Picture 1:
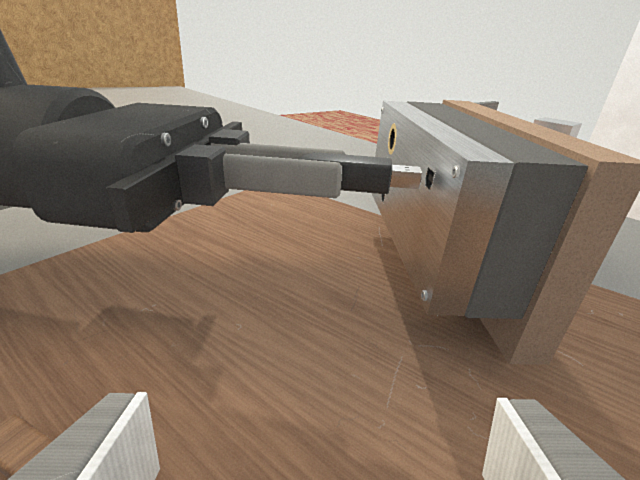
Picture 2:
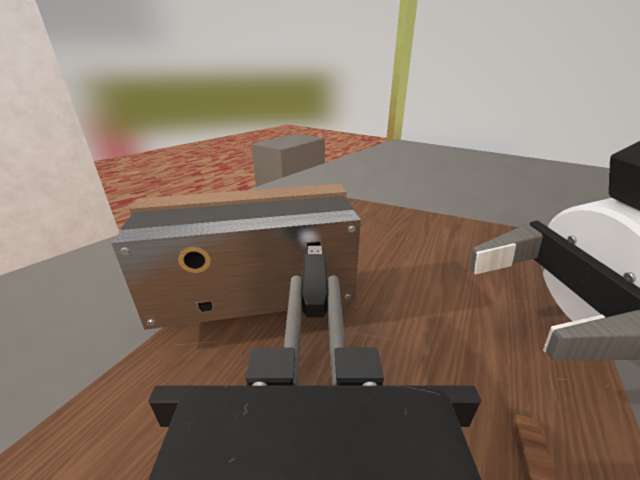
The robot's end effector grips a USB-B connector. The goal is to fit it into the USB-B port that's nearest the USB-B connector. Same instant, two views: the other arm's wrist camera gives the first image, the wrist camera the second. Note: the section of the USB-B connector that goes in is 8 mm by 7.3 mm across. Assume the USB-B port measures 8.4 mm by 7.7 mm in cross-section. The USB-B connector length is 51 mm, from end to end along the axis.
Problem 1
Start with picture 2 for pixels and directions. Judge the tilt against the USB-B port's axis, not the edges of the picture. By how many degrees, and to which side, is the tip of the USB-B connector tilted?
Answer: 11° to the right
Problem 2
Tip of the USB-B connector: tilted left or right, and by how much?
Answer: Right by 11°
